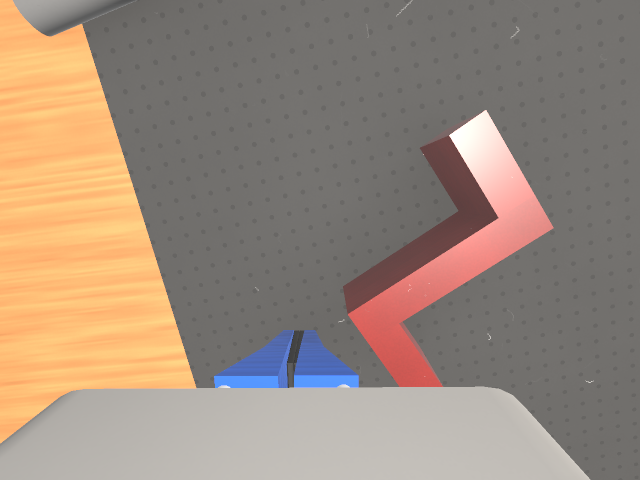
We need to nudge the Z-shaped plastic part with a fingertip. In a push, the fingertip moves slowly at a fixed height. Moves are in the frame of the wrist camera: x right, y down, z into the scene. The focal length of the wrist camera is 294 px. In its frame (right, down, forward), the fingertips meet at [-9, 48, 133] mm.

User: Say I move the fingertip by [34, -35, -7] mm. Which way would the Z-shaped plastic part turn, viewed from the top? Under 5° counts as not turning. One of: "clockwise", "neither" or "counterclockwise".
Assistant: clockwise

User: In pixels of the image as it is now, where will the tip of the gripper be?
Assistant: [377, 270]

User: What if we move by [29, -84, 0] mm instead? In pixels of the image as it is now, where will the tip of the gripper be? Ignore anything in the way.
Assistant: [364, 158]

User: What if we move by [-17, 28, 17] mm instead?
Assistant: [269, 389]
